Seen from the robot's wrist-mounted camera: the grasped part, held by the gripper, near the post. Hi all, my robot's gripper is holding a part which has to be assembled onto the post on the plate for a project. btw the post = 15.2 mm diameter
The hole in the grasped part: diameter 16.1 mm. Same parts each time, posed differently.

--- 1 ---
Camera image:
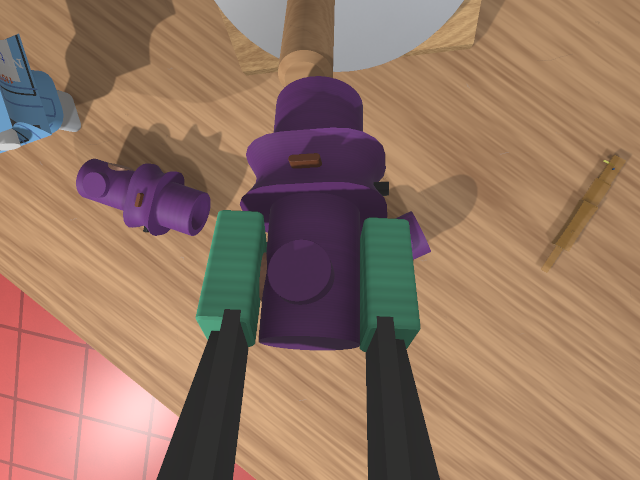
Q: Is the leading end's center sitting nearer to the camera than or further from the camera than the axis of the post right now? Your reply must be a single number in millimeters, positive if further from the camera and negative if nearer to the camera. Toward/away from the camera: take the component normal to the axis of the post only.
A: 1.6
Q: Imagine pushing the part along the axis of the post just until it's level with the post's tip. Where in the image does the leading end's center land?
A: (320, 86)

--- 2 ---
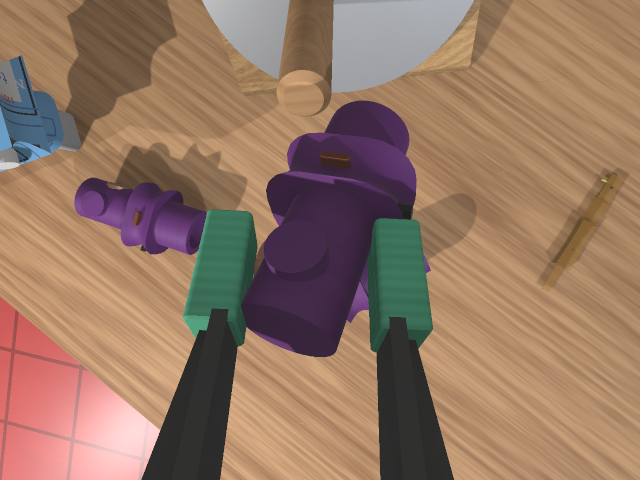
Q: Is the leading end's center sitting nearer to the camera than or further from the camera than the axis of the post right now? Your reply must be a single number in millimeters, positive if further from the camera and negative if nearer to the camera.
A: 7.6
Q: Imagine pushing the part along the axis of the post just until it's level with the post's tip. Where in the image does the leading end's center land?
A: (368, 121)

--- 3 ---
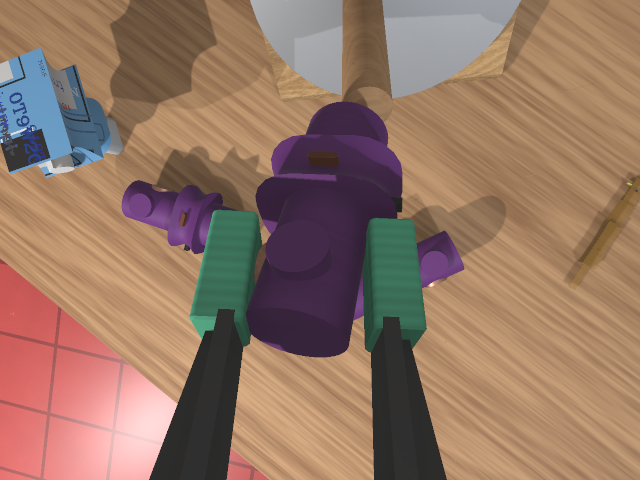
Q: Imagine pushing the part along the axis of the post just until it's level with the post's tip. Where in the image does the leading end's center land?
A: (347, 113)

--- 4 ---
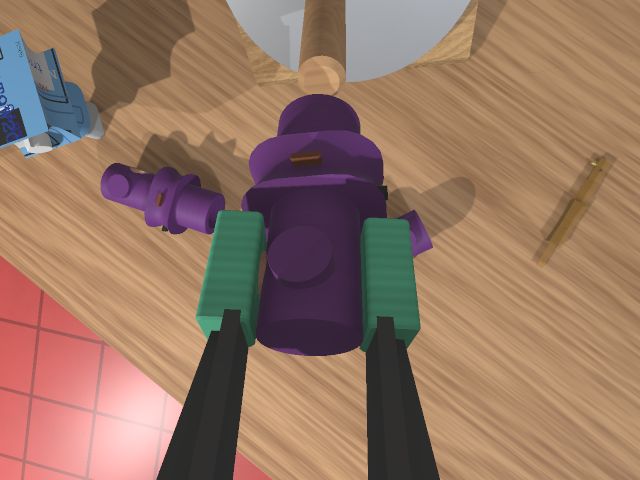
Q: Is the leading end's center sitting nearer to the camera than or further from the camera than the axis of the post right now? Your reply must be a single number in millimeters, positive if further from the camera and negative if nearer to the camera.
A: 0.0
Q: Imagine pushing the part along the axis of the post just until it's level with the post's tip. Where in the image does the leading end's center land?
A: (321, 82)

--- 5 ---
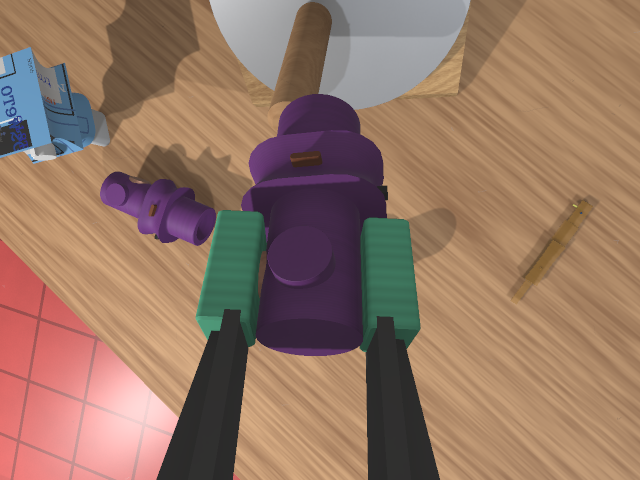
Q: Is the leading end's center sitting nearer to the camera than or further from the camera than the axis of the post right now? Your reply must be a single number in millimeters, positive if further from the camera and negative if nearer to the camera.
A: -14.6
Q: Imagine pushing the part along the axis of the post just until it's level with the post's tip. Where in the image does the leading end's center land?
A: (325, 94)

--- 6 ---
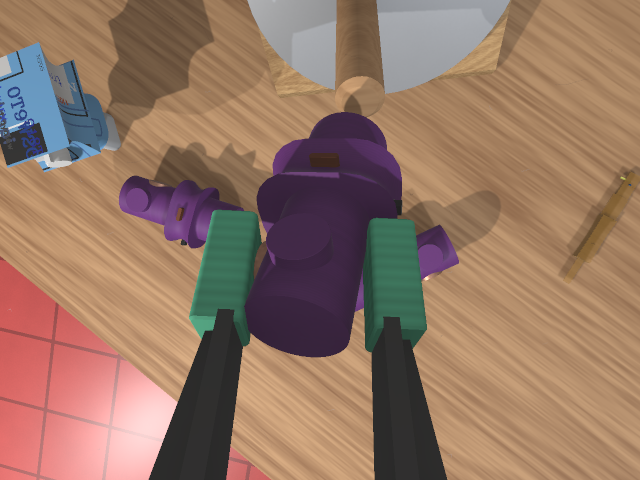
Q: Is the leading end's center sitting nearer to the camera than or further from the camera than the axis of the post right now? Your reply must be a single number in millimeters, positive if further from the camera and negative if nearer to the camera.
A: 4.4
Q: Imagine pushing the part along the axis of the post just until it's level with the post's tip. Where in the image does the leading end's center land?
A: (347, 115)

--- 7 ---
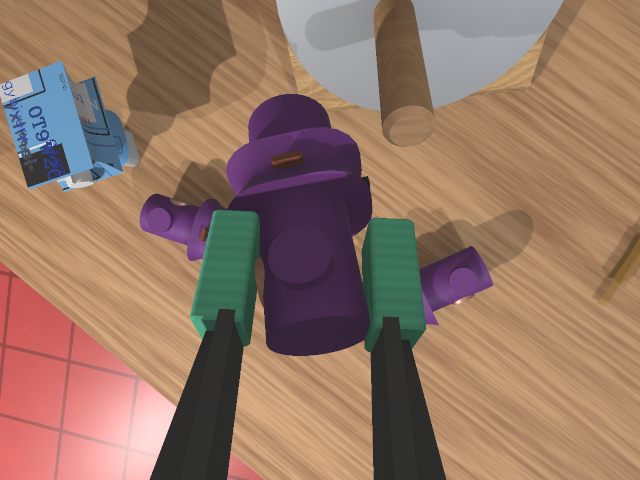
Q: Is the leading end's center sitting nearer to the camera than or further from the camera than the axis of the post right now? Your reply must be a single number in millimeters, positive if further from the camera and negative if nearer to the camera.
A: -4.8
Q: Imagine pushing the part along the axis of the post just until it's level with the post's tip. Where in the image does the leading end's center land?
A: (289, 123)

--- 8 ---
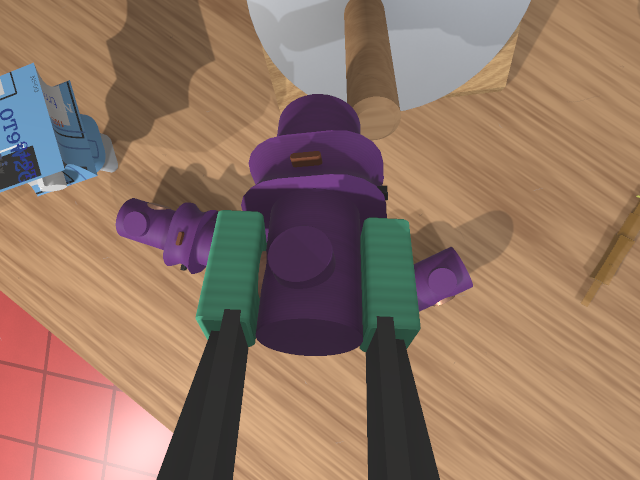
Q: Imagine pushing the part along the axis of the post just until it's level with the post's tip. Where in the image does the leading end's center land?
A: (319, 123)
